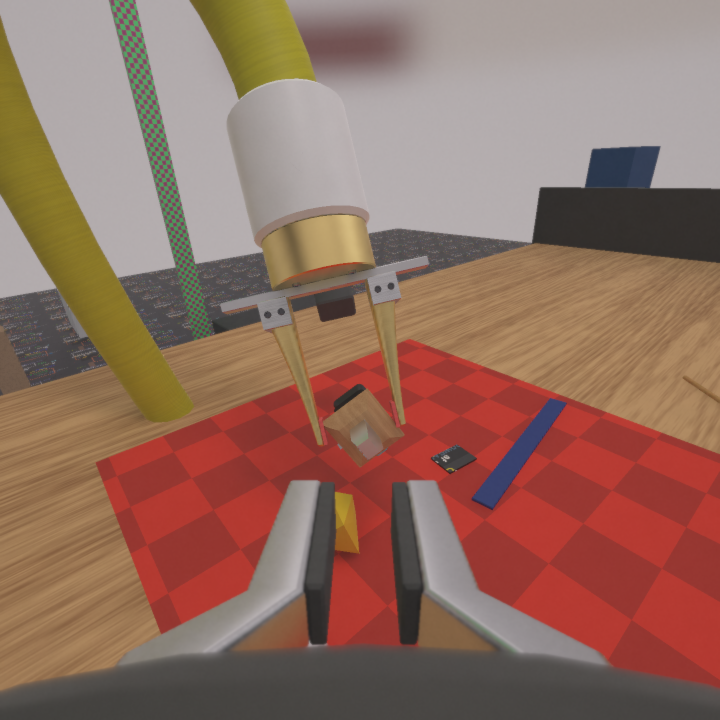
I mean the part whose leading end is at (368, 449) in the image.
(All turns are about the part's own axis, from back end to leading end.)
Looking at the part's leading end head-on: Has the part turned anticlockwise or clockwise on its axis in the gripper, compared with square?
anticlockwise
